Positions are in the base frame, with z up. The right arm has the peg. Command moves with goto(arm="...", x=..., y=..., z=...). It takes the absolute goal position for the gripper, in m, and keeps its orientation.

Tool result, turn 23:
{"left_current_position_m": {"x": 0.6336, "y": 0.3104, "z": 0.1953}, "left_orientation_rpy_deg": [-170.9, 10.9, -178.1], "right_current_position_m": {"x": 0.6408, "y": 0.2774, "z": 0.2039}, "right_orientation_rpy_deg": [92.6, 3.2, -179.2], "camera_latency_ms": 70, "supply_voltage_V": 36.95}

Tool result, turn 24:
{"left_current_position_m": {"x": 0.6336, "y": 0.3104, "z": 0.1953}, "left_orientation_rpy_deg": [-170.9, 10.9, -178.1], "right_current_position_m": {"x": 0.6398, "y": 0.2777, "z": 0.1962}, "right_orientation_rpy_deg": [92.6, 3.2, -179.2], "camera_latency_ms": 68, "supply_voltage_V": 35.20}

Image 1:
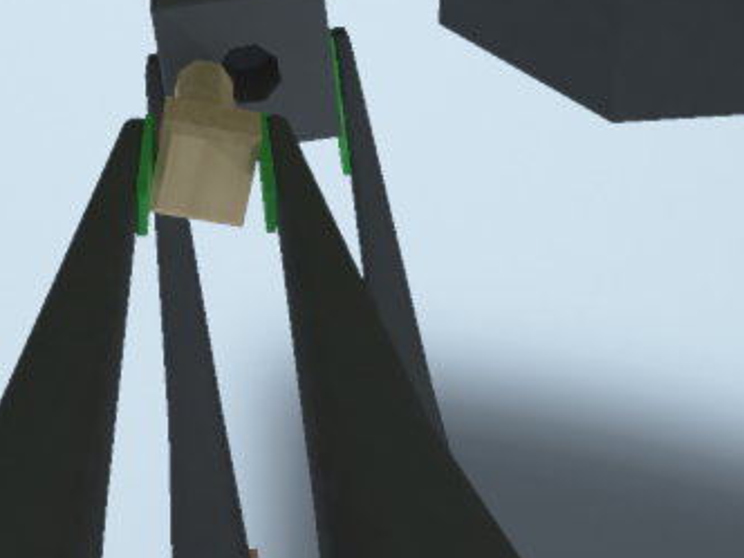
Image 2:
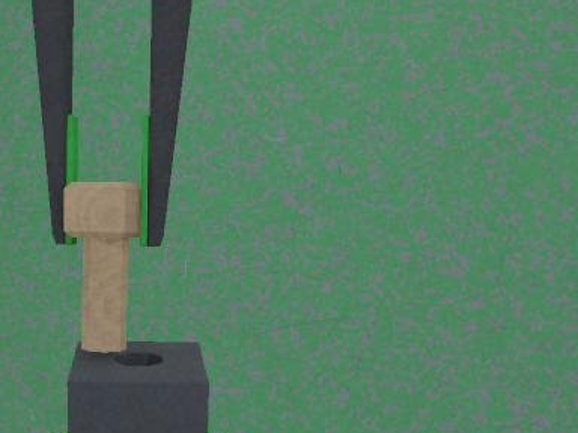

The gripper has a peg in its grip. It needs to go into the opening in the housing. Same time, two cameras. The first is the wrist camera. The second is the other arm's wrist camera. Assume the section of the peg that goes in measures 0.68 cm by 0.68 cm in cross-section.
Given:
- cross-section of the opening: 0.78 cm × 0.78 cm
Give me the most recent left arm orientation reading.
[-170.9, 10.9, -178.1]
